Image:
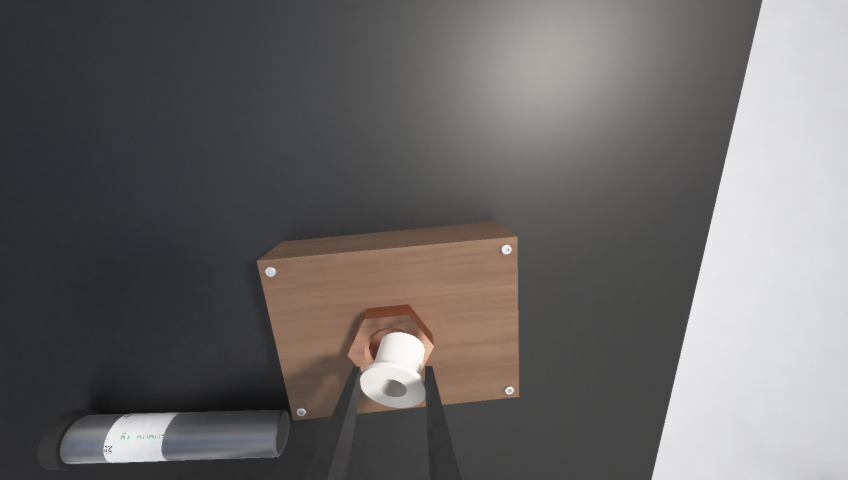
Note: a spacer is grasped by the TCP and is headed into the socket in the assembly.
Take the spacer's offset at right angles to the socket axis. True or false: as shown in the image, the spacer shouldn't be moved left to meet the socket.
False

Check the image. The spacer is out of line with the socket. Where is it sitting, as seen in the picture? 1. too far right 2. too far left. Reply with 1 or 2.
1

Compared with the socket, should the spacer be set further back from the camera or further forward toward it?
Further back

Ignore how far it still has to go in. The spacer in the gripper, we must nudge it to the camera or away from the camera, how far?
Away from the camera, 4.8 mm.

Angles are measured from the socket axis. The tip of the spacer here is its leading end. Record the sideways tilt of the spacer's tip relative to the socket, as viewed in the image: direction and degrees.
Right, 10°

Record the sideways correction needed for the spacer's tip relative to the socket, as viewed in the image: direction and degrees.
Left, 10°

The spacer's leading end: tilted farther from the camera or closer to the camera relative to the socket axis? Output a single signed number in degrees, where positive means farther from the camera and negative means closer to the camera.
-19

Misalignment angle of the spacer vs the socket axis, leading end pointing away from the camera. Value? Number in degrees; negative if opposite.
-19

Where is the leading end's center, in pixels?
(402, 347)

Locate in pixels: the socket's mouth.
(390, 350)

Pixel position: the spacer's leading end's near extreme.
(402, 332)

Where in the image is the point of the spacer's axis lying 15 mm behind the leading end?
(395, 377)

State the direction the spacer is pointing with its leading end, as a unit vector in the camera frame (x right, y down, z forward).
[0.15, -0.55, 0.83]

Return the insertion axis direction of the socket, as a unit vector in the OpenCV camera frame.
[-0.05, -0.26, 0.96]

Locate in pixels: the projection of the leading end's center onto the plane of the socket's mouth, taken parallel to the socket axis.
(402, 342)
